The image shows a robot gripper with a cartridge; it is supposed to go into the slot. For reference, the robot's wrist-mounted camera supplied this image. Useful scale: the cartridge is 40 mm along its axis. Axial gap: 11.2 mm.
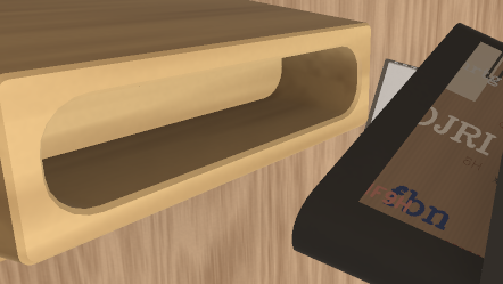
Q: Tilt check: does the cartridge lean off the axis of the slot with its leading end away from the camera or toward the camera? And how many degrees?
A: toward, 12°
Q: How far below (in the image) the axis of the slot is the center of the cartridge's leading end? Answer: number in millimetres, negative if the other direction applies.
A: -2.8
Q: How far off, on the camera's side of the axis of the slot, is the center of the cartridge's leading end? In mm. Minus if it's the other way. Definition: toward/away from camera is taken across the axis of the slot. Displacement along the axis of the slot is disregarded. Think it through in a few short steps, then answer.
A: Leading end at [391, 118], slot at [251, 109]
Gap along the axis ≈ 11.2 mm
Pushed straight in, it lands at [320, 103]
Its miss has a component of 66.3 px away from the camera
Scale that way ≈ 4.87 px/mm
Offset = 66.3 / 4.87 = 13.6 mm
Final answer: -13.6
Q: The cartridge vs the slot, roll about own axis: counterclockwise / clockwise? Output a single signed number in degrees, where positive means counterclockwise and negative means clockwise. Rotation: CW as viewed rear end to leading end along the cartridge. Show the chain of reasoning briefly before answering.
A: Across its leading end, its midline runs from [291, 239] to [458, 37]
Matched to the slot, that would run from [302, 177] to [444, 84]
So it's rolled about 23° counterclockwise
Final answer: +23
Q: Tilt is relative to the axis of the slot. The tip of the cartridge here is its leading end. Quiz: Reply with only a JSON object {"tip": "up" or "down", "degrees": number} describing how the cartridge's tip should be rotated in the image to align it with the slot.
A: {"tip": "down", "degrees": 12}
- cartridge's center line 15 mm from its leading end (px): [488, 163]
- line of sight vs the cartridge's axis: 75°
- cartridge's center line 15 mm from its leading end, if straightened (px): [491, 140]
